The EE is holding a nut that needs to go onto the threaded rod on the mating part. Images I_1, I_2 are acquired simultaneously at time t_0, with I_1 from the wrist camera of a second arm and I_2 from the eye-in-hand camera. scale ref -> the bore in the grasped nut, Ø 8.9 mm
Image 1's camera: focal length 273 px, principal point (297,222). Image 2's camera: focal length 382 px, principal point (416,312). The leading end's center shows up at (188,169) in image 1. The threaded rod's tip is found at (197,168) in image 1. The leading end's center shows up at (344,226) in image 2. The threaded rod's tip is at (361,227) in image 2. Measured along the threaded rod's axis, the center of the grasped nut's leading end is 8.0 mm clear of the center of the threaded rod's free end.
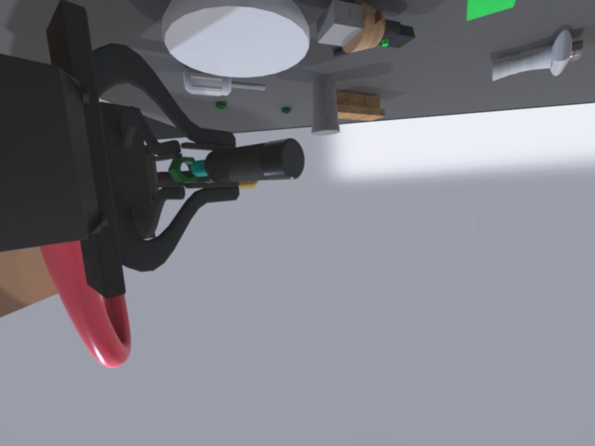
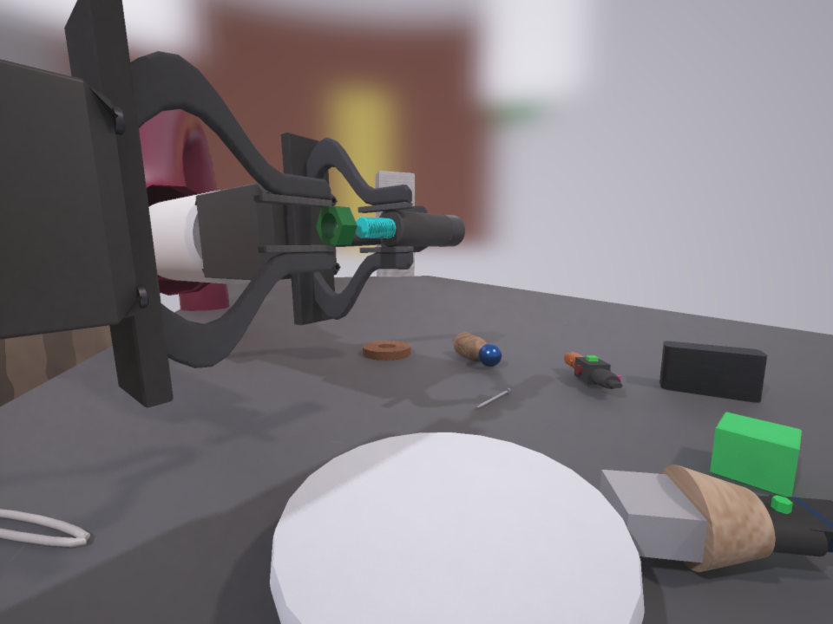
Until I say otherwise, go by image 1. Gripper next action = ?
It's lined up and straight, so slide it straight on.
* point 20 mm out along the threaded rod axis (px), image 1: (175,170)
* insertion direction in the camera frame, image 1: [0.81, 0.06, -0.58]
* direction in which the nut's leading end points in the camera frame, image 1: [0.81, 0.06, -0.58]
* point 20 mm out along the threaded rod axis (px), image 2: (315,225)
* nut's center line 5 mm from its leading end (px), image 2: (333,226)
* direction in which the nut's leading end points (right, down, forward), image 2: [0.64, -0.14, 0.75]
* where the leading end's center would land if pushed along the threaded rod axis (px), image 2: (361,227)
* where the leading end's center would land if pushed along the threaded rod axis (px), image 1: (197,168)
